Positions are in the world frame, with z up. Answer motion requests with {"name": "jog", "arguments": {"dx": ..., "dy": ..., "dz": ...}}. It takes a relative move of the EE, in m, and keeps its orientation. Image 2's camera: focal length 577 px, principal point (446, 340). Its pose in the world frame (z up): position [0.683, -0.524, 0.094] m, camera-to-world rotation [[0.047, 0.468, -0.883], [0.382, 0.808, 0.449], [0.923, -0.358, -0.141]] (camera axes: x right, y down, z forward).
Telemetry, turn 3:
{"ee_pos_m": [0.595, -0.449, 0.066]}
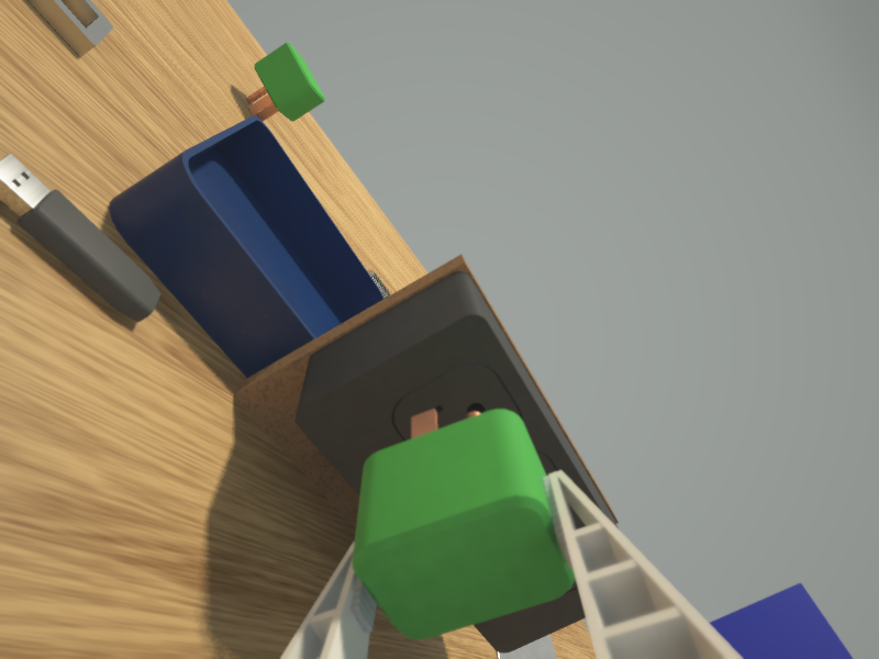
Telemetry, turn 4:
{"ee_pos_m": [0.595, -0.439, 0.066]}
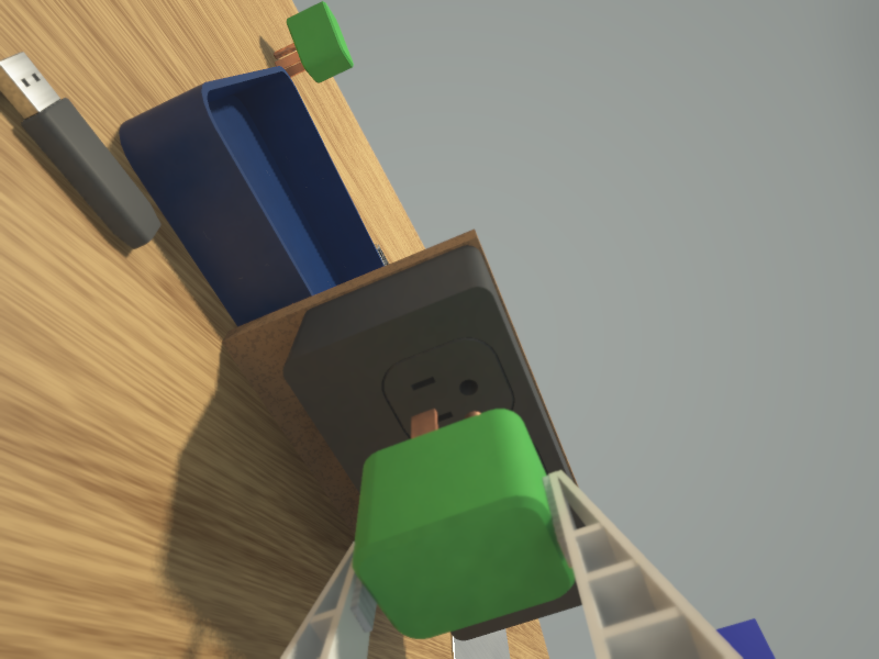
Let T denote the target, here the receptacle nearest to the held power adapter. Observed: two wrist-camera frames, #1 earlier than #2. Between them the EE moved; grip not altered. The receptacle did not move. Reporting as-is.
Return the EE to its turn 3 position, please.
{"name": "jog", "arguments": {"dx": 0.000, "dy": -0.010, "dz": 0.000}}
